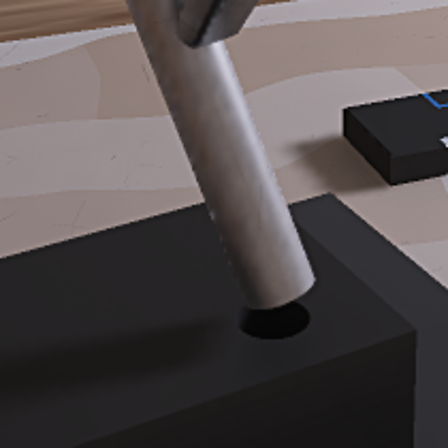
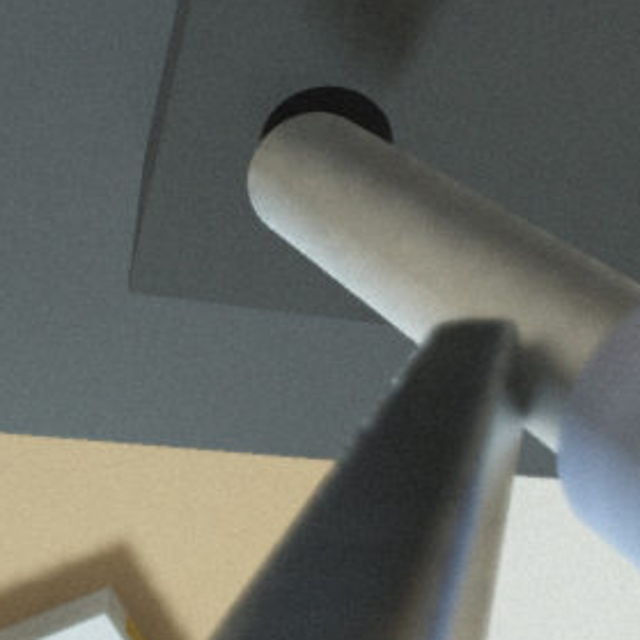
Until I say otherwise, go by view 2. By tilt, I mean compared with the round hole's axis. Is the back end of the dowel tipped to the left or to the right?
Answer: right
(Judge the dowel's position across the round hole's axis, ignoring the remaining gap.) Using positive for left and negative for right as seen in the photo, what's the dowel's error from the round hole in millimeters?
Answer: +1.3 mm
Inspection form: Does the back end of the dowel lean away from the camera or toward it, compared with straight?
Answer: The back end leans 6° toward the camera.
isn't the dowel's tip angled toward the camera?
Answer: no
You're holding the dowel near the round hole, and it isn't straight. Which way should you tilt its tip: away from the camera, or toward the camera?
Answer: toward
